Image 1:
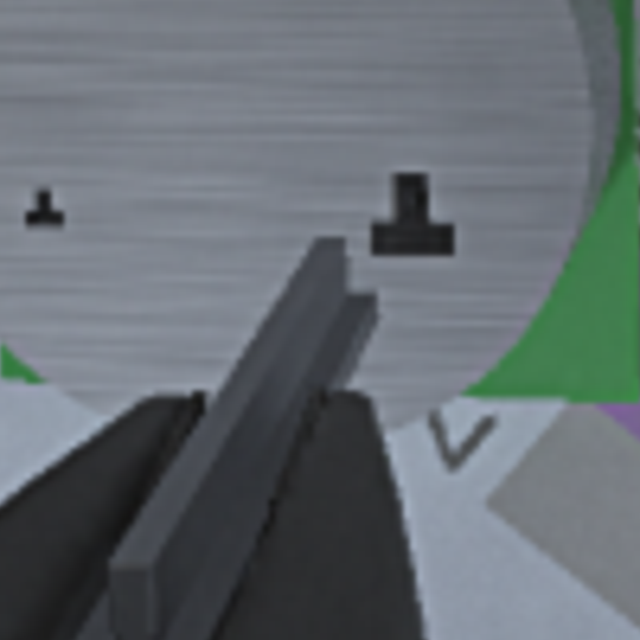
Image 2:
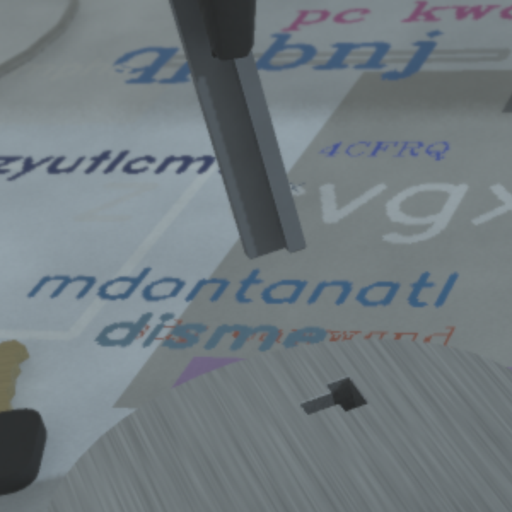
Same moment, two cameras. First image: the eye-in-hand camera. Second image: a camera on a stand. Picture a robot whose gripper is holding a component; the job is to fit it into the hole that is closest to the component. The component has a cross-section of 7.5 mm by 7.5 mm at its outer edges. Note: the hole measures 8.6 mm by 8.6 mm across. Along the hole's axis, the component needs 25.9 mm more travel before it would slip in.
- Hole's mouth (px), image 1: (410, 215)
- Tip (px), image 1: (334, 276)
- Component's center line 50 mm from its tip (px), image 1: (179, 550)
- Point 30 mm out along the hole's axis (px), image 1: (318, 322)
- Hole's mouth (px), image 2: (330, 398)
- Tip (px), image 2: (273, 249)
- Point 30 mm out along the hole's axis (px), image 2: (285, 217)
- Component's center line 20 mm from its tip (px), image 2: (232, 108)
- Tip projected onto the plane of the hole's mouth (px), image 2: (313, 404)
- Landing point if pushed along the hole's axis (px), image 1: (411, 190)
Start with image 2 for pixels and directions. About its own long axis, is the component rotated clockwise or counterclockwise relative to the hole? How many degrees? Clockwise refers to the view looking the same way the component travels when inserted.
0°
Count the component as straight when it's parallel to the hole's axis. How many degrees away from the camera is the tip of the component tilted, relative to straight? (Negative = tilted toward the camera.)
-6°
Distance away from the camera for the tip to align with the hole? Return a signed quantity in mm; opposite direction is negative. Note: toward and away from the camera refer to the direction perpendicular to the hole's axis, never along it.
0.3
